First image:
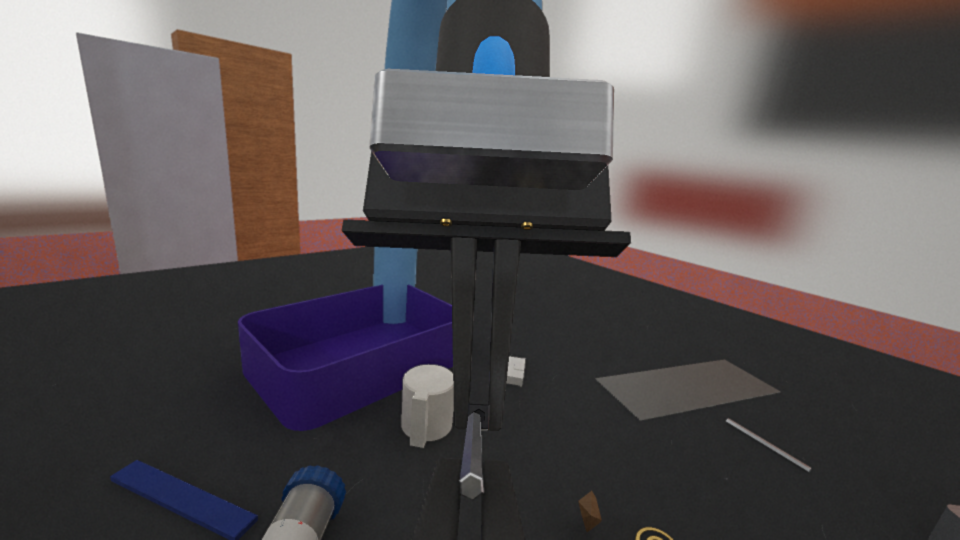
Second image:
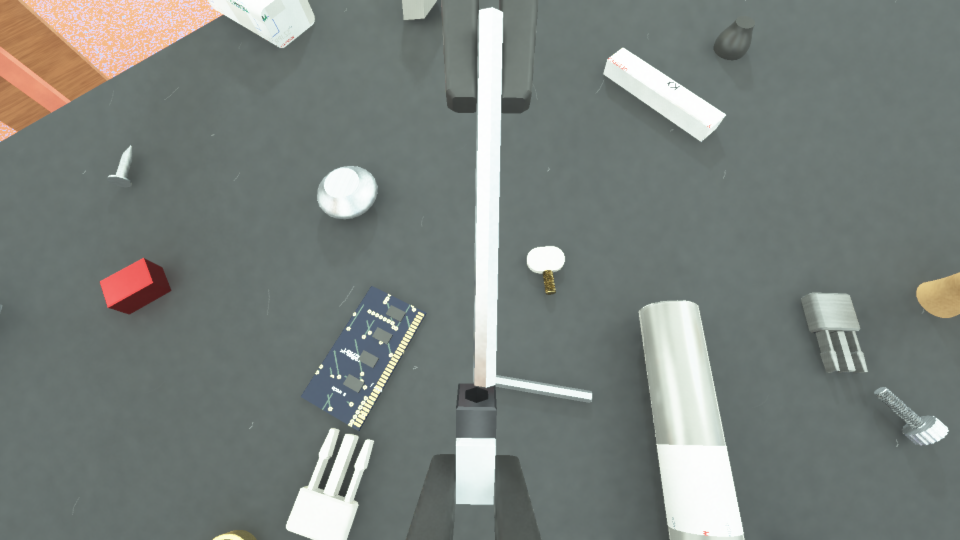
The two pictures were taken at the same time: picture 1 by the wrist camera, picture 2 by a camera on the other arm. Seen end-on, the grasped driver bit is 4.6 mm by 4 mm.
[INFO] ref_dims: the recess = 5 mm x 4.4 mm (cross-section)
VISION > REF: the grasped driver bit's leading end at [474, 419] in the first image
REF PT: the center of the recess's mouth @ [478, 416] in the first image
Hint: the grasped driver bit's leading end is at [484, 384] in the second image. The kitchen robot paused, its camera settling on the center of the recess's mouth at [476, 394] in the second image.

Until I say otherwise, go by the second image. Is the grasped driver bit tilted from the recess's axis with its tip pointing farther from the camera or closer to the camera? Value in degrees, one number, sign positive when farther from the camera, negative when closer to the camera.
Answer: -12

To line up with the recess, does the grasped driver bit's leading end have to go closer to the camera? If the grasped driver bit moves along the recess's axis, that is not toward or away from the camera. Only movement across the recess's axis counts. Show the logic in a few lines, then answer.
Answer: Tip at [484, 384], recess at [476, 394]
Gap along the axis ≈ 1.6 mm
Pushed straight in, it lands at [483, 391]
Its miss has a component of 3.4 px farther from the camera
Scale that way ≈ 3.2 px/mm
Offset = 3.4 / 3.2 = 1.1 mm
So: Yes

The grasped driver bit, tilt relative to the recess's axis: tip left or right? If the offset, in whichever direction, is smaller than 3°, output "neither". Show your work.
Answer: Tip at [484, 384]
50 mm back along its center line: [488, 109]
If it were straight, that would be at [491, 96]
The difference has a component of 1.8 px left
At about 6.14 px/mm, that's 1.8 / 6.14 = 0.3 mm
Its back end leans asin(0.3 / 50) = 0° that way
So: neither

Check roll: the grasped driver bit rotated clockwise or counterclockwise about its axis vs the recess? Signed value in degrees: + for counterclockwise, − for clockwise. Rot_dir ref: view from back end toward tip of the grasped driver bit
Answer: +8
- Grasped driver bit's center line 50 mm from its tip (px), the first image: [472, 461]
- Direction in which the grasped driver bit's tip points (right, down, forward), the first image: [-0.01, 0.19, 0.98]
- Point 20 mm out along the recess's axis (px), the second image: [478, 295]
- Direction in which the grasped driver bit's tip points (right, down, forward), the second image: [-0.01, 0.99, 0.10]
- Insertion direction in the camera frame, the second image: [-0.02, 0.95, 0.31]
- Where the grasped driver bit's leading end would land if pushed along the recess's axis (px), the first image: [474, 419]

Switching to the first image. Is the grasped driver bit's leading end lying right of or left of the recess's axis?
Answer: Left
